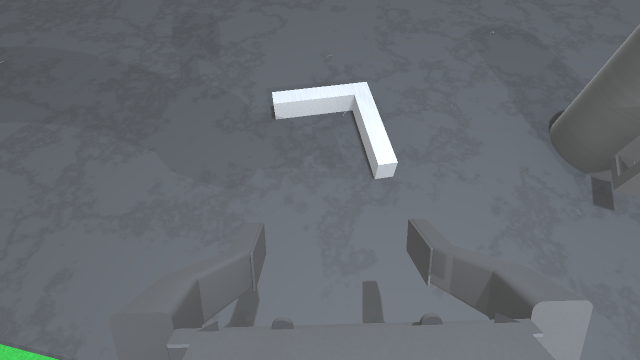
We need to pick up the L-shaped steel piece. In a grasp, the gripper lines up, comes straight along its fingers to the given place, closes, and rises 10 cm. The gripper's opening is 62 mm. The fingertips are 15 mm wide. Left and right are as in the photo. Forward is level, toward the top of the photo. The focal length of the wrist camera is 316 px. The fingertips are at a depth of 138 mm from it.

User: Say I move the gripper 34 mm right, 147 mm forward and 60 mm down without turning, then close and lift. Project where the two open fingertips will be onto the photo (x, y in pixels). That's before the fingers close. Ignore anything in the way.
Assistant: (331, 107) and (403, 105)

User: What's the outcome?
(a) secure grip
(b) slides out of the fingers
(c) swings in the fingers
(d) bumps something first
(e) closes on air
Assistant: a

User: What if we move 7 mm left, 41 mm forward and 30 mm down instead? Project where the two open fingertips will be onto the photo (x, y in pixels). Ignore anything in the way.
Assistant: (266, 193) and (372, 191)

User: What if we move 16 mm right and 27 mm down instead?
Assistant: (304, 260) and (425, 257)

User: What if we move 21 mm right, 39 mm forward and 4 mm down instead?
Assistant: (314, 171) and (433, 168)

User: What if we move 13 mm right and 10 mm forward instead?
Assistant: (296, 217) and (432, 213)

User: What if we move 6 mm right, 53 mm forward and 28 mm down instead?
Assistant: (291, 175) and (393, 173)

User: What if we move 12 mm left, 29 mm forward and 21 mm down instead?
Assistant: (253, 204) and (367, 201)

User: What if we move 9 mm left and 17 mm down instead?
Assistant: (251, 253) and (379, 249)
